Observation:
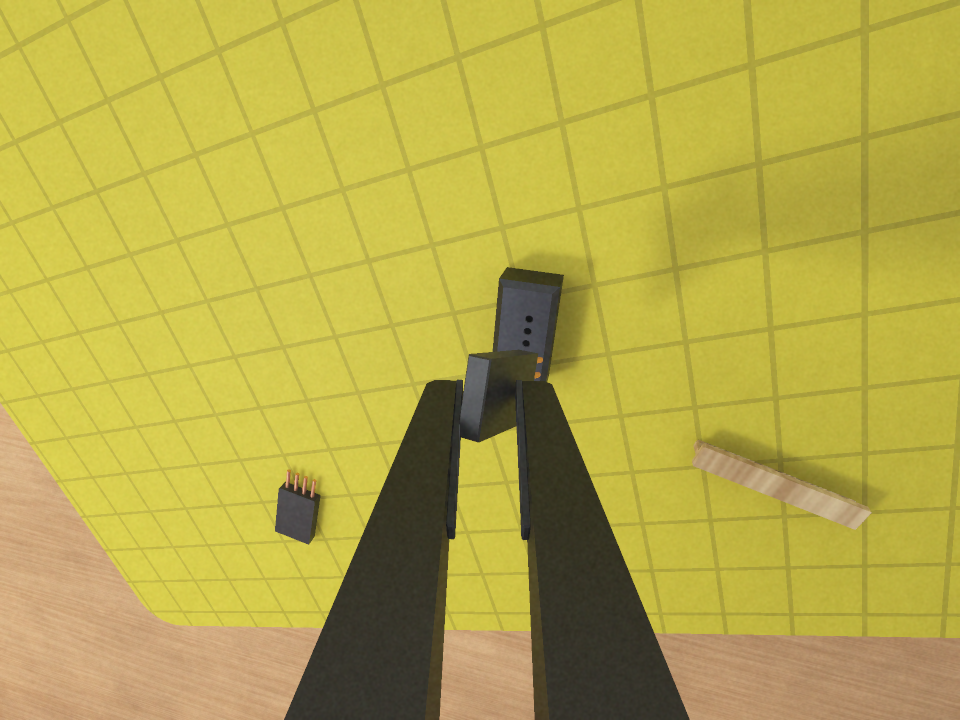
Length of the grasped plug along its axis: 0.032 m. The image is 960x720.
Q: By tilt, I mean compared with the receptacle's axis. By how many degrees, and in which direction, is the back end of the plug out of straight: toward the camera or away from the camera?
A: 17°, toward the camera
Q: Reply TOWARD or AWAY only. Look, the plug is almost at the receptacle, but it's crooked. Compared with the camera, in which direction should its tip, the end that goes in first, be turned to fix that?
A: TOWARD
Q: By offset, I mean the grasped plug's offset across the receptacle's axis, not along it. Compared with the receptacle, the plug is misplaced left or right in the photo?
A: Right
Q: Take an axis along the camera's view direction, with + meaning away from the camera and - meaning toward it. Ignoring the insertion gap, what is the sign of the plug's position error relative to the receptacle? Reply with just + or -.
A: +
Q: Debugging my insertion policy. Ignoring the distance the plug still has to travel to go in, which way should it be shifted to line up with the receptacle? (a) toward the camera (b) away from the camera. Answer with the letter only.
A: a
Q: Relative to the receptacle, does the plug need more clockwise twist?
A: Yes.
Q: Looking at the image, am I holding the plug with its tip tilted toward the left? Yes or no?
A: No
